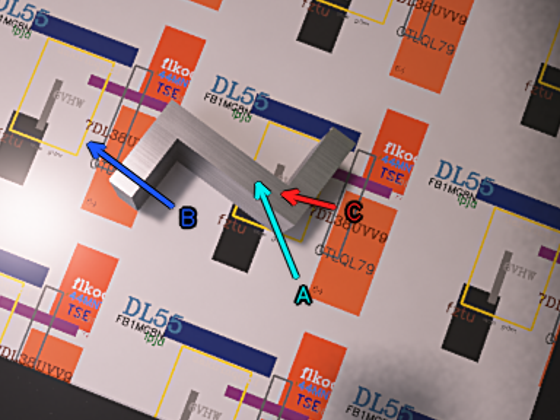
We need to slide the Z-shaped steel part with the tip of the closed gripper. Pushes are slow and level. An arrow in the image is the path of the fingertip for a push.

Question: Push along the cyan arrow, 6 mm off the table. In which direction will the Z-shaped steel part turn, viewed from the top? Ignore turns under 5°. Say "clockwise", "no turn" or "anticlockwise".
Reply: anticlockwise
